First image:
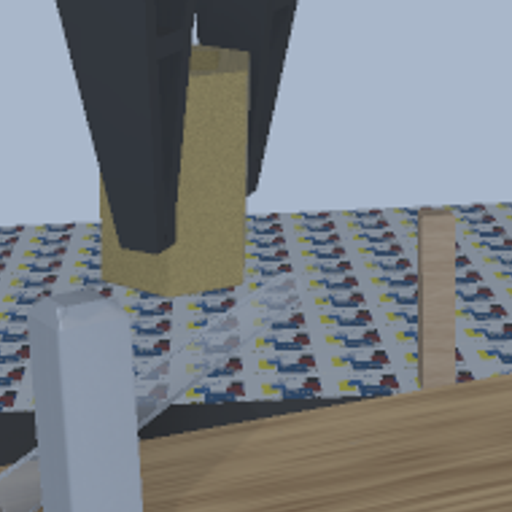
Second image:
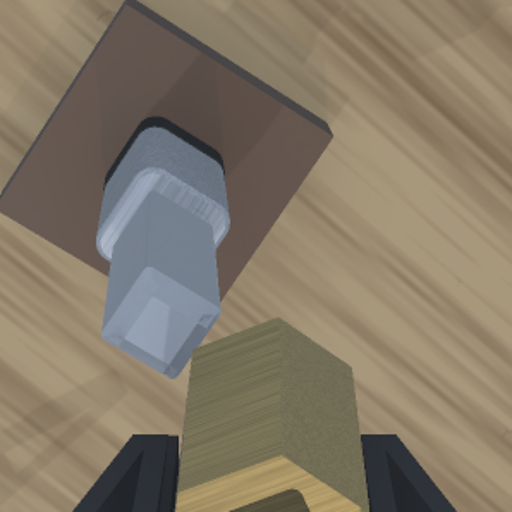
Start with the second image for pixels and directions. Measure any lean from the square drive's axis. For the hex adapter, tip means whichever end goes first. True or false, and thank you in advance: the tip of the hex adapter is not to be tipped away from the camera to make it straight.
False

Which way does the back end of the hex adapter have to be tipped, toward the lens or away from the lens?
Toward the lens

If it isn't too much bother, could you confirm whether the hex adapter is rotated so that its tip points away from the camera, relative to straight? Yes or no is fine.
No

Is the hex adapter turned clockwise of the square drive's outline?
Yes.

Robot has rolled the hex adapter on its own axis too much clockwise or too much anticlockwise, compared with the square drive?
clockwise

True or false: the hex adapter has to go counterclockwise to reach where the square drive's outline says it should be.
True.

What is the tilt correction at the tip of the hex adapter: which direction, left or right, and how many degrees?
Left, 4.1°

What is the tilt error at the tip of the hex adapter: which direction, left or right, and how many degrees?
Right, 4.1°

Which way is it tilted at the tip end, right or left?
right

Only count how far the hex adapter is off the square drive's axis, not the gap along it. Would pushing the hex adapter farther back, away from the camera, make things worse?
Yes

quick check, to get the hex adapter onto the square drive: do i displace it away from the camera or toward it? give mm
toward the camera, 7.9 mm

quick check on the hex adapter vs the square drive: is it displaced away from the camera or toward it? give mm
away from the camera, 7.9 mm

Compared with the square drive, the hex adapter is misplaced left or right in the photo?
Right

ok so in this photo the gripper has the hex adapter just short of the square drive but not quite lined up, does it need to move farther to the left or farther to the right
farther to the left

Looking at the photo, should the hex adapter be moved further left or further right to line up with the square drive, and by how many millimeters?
Further left, 10.5 mm
